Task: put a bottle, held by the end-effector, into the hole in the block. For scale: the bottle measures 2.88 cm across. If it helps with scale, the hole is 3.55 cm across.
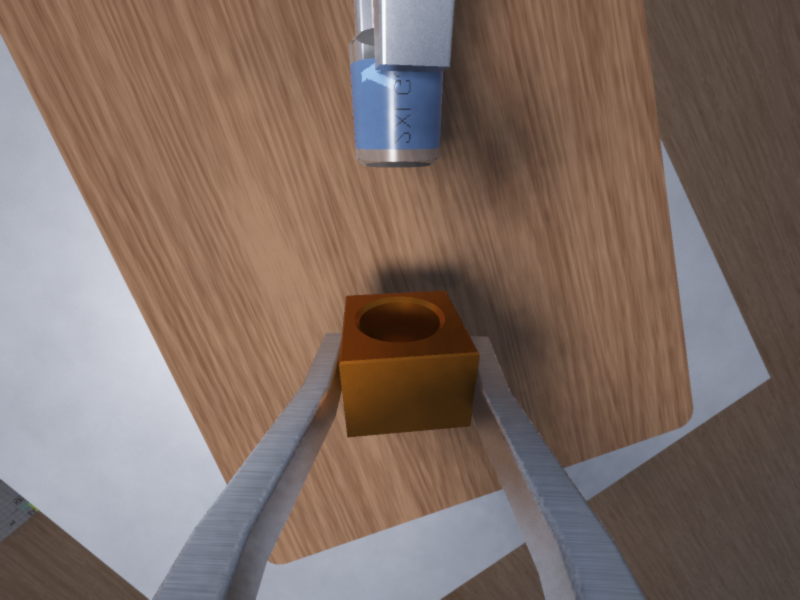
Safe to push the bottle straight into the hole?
Yes. It's lined up and straight, so guide it straight in.
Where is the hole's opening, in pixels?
(399, 316)
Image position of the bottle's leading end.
(397, 164)
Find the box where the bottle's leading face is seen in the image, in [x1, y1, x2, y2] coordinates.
[362, 161, 432, 167]
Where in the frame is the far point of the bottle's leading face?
(397, 161)
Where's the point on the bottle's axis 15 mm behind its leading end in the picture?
(397, 115)
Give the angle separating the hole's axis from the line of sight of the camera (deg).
59.8 deg
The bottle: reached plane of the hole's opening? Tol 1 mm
no
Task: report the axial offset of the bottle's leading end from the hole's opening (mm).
62 mm
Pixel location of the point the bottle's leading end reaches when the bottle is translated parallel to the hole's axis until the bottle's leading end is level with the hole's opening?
(398, 316)
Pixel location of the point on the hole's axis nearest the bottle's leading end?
(398, 164)
